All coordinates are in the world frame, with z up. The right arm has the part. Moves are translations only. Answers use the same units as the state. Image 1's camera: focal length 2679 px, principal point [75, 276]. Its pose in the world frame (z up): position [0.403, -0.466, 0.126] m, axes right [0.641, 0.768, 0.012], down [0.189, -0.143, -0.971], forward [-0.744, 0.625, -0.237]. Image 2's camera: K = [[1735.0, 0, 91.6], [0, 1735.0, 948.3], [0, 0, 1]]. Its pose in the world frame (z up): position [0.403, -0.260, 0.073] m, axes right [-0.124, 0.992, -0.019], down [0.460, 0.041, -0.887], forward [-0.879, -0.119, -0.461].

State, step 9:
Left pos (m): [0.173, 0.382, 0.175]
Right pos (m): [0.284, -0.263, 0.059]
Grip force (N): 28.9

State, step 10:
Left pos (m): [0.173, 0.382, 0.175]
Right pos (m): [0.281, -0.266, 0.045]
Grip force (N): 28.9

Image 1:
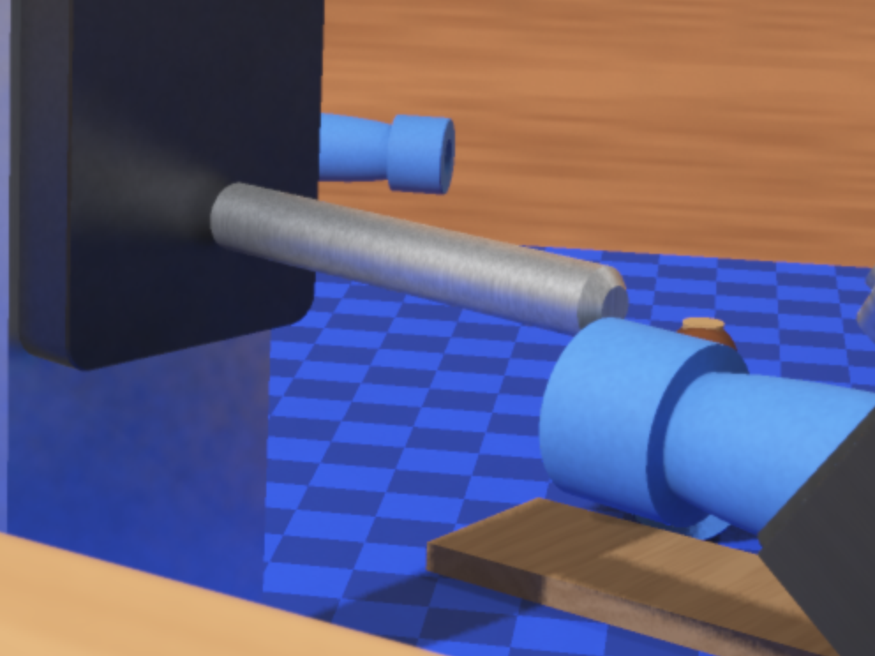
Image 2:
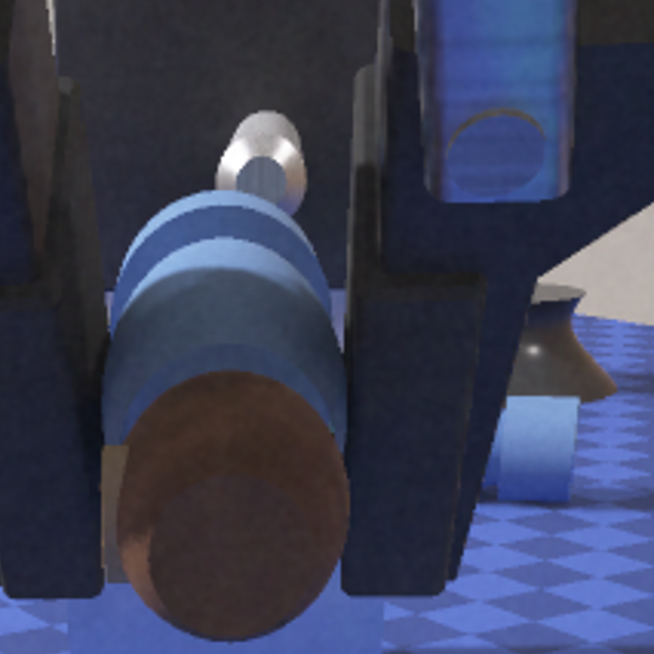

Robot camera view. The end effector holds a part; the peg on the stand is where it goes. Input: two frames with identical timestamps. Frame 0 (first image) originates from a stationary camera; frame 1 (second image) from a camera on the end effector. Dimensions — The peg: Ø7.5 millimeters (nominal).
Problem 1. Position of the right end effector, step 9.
[0.284, -0.263, 0.059]

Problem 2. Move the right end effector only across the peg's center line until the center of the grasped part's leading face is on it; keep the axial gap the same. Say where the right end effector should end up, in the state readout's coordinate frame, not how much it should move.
[0.281, -0.263, 0.054]
